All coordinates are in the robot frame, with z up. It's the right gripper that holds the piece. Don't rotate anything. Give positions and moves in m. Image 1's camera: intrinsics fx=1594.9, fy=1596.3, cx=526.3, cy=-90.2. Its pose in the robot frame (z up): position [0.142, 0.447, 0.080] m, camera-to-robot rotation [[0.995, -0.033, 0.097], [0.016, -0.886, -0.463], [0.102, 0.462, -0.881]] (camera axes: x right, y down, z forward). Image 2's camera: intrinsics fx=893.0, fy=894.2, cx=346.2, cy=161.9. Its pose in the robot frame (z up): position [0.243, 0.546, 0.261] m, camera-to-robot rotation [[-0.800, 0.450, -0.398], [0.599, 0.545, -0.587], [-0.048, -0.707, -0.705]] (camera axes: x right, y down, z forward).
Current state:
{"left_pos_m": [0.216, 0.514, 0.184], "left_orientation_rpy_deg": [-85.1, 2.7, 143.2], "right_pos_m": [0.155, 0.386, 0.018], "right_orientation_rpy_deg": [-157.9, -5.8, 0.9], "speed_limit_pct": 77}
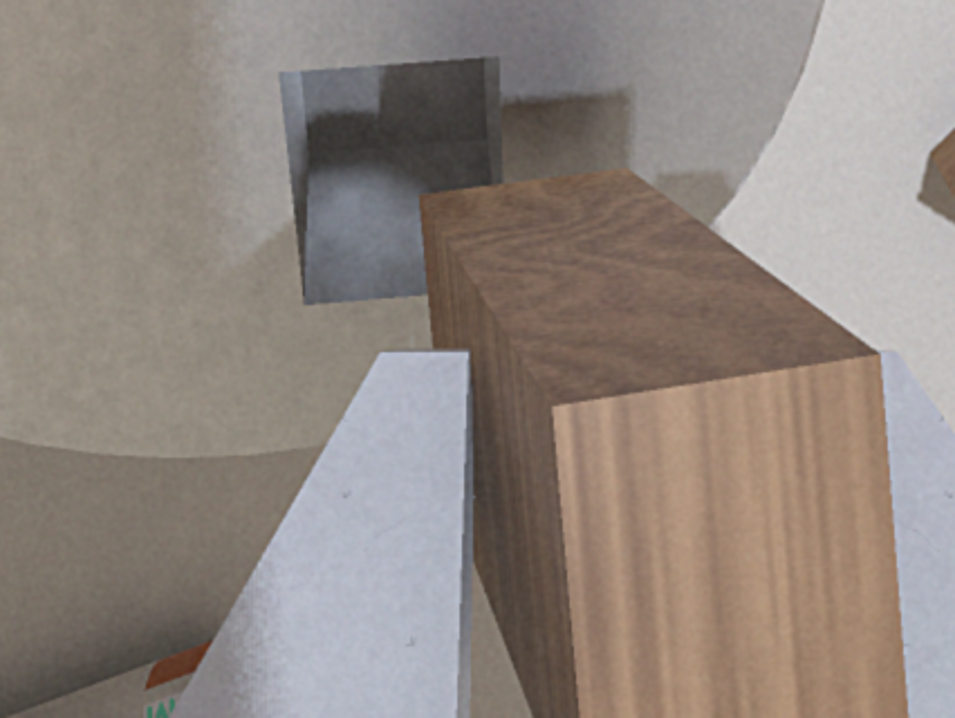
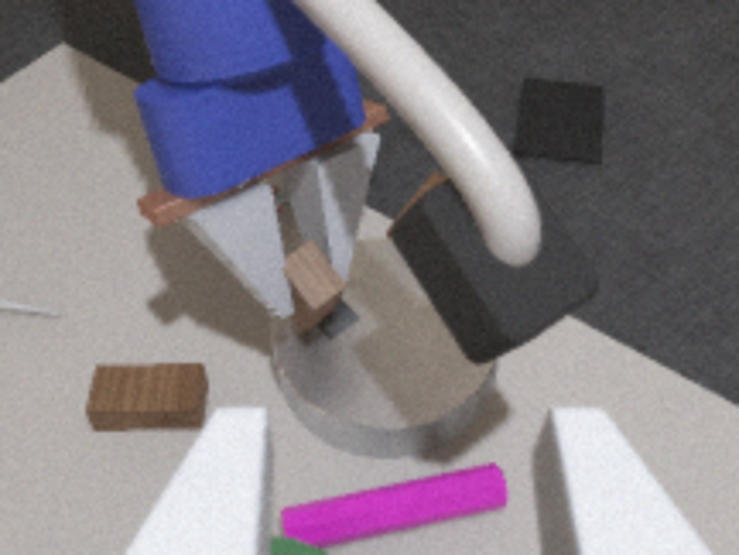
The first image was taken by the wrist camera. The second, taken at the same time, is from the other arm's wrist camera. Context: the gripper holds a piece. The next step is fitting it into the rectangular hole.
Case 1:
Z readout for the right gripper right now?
0.018

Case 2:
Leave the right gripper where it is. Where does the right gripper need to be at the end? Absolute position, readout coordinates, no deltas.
[0.155, 0.386, 0.018]
